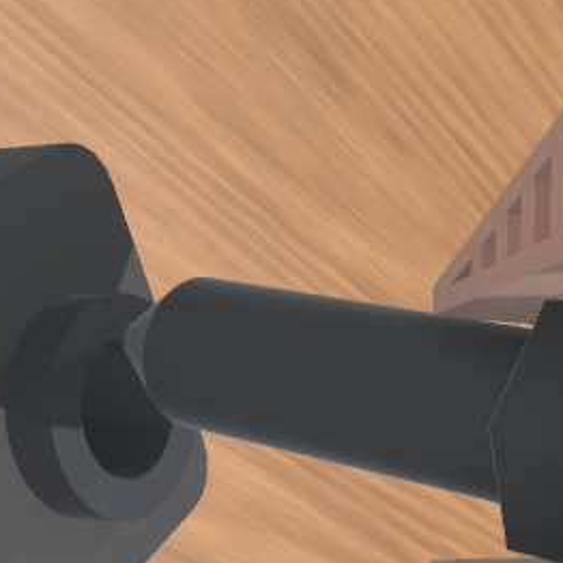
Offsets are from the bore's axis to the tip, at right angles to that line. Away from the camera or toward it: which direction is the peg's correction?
Away from the camera.
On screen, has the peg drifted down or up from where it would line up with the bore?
Up
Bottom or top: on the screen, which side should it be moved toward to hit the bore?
bottom
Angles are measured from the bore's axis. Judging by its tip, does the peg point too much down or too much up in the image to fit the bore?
up
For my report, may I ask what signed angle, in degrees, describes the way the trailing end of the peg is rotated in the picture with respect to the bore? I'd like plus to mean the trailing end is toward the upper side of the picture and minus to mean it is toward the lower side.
-9°
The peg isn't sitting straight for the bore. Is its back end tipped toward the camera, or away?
Toward
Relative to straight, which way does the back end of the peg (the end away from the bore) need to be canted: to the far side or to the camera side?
Far side
